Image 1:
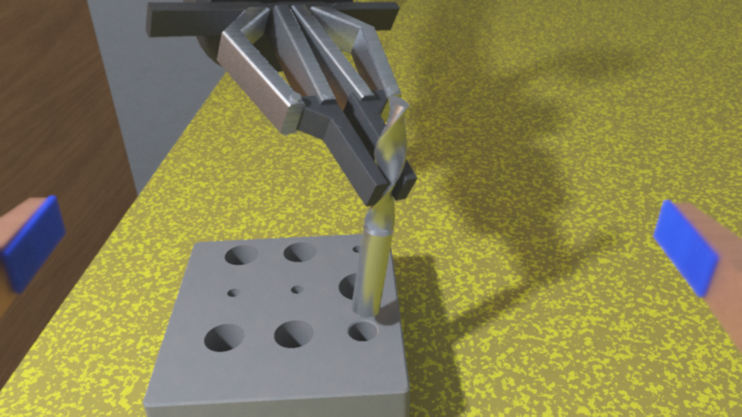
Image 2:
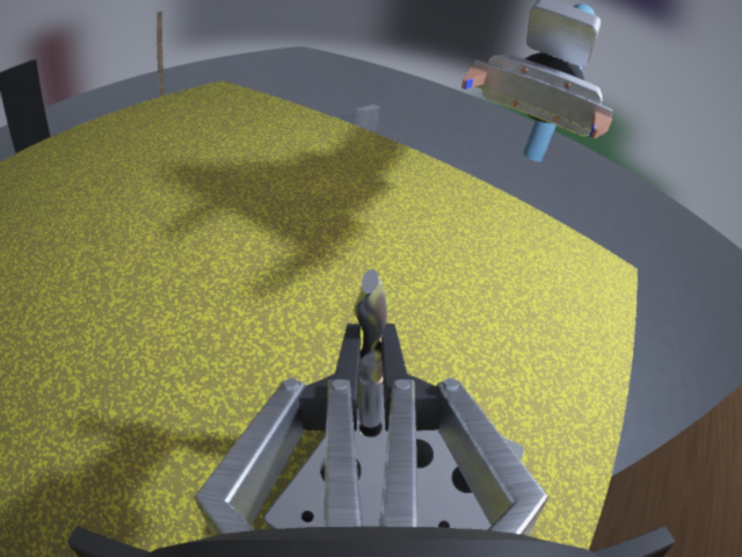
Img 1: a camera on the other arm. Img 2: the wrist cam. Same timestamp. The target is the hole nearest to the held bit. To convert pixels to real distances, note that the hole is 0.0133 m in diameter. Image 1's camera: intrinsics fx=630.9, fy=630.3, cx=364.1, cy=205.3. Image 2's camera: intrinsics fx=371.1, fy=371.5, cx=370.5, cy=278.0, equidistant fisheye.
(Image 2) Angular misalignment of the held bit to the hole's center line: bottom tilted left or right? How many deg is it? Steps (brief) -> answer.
Bottom at (370, 418)
50 mm back along its center line: (370, 367)
If it were straight, that would be at (388, 371)
The difference has a component of 18.3 px left
At about 2.24 px/mm, that's 18.3 / 2.24 = 8.2 mm
Its tail end leans asin(8.2 / 50) = 9° that way, so its bottom points right
Answer: Right, 9 degrees
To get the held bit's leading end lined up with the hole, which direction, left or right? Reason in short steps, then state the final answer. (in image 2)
Bottom at (370, 418), hole at (370, 426)
Gap along the axis ≈ 11.5 mm
Pushed straight in, it lands at (367, 426)
Its miss has a component of 2.7 px left
Scale that way ≈ 1.72 px/mm
Offset = 2.7 / 1.72 = 1.6 mm
Answer: Right
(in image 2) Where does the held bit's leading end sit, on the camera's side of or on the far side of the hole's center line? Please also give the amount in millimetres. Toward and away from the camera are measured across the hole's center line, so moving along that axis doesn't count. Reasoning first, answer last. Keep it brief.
Image 2: bottom at (370, 418), hole at (370, 426)
Image 1: bottom at (365, 310), hole at (363, 330)
Let g be the gap along the axis, d the offset away from image 2's camera, and s the offset to the right in image 2
s ≈ -1.6 mm
In image 2 it looks 4.4 mm out along the axis: 0.43 g + 0.9 d + 0.01 s = 4.4
In image 1 it looks 9.0 mm out along the axis: 0.73 g - 0.67 d - 0.13 s = 9.0
Solving: g = 11.5 mm, d = -0.6 mm
Answer: Camera's side, 0.6 mm
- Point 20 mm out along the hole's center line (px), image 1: (361, 297)
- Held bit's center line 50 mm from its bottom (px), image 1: (380, 216)
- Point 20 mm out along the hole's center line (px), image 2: (376, 411)
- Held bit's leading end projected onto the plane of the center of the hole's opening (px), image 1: (366, 328)
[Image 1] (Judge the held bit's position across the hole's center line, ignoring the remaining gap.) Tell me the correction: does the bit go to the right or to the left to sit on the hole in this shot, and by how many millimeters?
To the left, 1.4 millimeters
